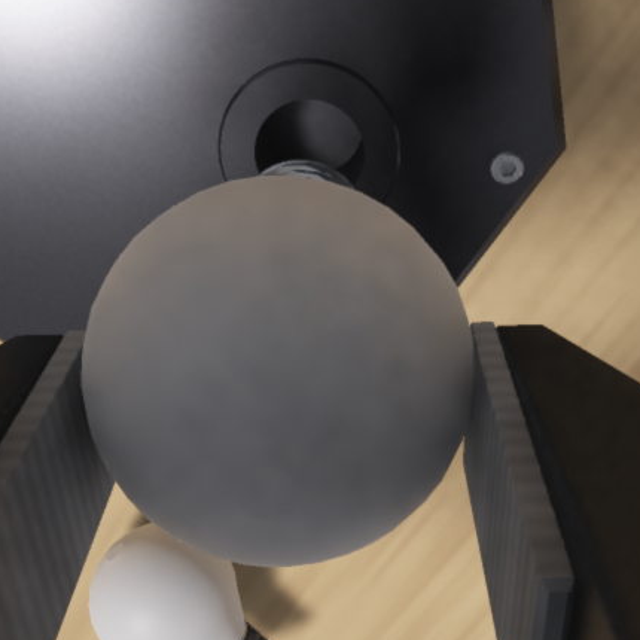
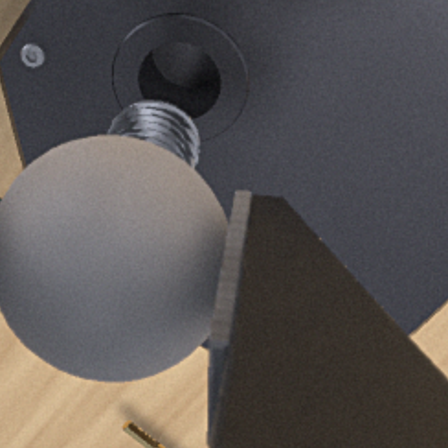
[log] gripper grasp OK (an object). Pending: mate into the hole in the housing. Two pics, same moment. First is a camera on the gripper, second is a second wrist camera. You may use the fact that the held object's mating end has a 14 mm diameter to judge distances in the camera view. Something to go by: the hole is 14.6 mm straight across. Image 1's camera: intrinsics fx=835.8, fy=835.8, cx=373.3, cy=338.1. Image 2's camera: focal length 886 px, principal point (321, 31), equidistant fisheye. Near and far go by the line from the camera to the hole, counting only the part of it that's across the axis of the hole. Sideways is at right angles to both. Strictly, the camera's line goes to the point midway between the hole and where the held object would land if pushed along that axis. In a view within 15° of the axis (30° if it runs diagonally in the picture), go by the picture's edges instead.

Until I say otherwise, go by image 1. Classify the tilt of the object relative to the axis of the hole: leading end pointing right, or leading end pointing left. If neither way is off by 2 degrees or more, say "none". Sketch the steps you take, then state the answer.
Leading end at (302, 218)
30 mm back along its center line: (284, 360)
If it were straight, that would be at (284, 360)
The difference has a component of 0.1 px right
At about 12.91 px/mm, that's 0.1 / 12.91 = 0.0 mm
Its rear end leans asin(0.0 / 30) = 0° that way
Answer: none
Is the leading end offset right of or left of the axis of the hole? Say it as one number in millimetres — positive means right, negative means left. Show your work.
Leading end at (302, 218), hole at (309, 154)
Gap along the axis ≈ 22.3 mm
Pushed straight in, it lands at (310, 155)
Its miss has a component of 1.1 px right
Scale that way ≈ 7.61 px/mm
Offset = 1.1 / 7.61 = 0.1 mm
Answer: 0.1
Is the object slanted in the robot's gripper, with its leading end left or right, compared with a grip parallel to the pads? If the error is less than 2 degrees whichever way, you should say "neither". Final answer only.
neither
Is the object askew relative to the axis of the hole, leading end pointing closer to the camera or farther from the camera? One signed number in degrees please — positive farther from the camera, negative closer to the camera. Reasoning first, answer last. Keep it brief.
If it were straight, the object would be seen about 22° from end-on
It's seen about 22° from end-on
Its rear end leans 22 - 22 = 0°
Answer: 0
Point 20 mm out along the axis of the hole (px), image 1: (302, 209)
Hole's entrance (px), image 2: (179, 82)
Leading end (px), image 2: (155, 140)
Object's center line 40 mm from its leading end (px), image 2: (94, 303)
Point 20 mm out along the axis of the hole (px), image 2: (159, 133)
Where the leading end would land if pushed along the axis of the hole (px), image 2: (178, 81)
